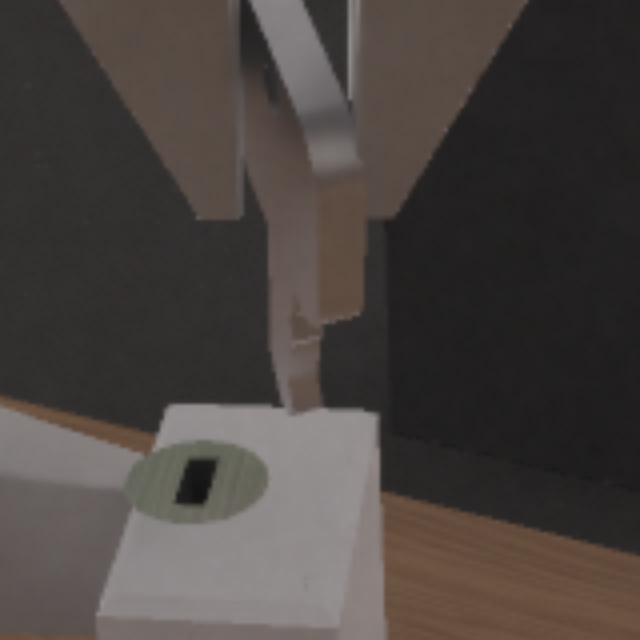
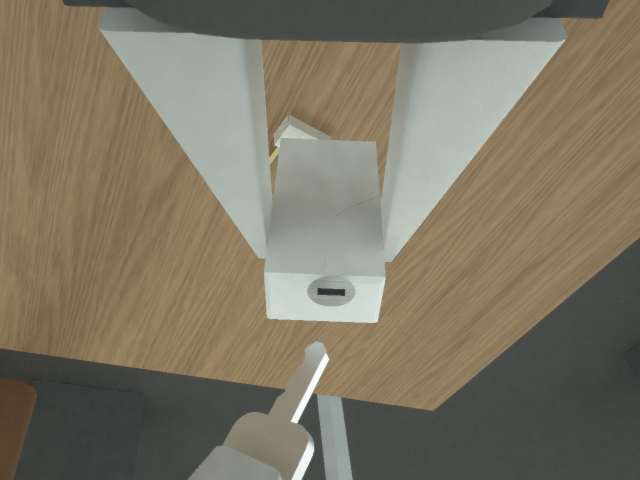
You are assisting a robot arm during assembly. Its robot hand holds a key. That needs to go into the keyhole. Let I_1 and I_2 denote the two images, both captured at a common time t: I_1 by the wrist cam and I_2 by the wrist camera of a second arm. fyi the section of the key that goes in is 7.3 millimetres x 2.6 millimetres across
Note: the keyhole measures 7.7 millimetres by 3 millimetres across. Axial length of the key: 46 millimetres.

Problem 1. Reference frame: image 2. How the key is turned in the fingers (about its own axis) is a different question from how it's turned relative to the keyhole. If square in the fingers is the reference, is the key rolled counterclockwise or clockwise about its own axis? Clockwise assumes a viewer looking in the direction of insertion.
Counterclockwise
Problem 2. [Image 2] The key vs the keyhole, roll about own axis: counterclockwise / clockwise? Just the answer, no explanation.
Counterclockwise
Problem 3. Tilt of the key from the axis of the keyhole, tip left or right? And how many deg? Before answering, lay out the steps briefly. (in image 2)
Tip at (320, 344)
30 mm back along its center line: (268, 445)
If it were straight, that would be at (317, 453)
The difference has a component of 49.7 px left
At about 4.16 px/mm, that's 49.7 / 4.16 = 11.9 mm
Its tail end leans asin(11.9 / 30) = 23° that way, so its tip points right
Answer: Right, 23 degrees
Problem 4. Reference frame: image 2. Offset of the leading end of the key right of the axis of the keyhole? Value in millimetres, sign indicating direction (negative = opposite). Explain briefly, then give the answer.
Tip at (320, 344), keyhole at (331, 291)
Gap along the axis ≈ 10.6 mm
Pushed straight in, it lands at (321, 313)
Its miss has a component of 9.3 px left
Scale that way ≈ 3.56 px/mm
Offset = 9.3 / 3.56 = 2.6 mm
Answer: -2.6
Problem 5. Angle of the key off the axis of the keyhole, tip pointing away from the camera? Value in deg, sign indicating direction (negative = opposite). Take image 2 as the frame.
-5
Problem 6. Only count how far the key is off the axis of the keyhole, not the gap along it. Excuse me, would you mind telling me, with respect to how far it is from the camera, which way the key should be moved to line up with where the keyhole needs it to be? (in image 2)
Nearer the camera
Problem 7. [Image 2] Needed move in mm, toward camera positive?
10.1 mm
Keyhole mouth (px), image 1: (196, 481)
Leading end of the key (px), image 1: (297, 401)
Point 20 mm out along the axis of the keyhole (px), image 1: (182, 291)
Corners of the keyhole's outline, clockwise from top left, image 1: (188, 457), (219, 458), (205, 506), (173, 505)
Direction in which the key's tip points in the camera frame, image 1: [0.01, 0.66, 0.75]
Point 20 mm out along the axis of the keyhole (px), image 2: (330, 355)
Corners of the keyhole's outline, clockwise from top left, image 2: (317, 287), (345, 289), (344, 295), (317, 294)
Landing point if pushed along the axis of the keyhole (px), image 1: (303, 500)
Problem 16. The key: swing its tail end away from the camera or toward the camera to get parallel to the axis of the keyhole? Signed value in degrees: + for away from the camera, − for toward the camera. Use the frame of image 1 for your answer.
+24
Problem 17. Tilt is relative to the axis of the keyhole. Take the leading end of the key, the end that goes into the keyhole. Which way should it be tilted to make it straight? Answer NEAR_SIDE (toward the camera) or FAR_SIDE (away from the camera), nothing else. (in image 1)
NEAR_SIDE
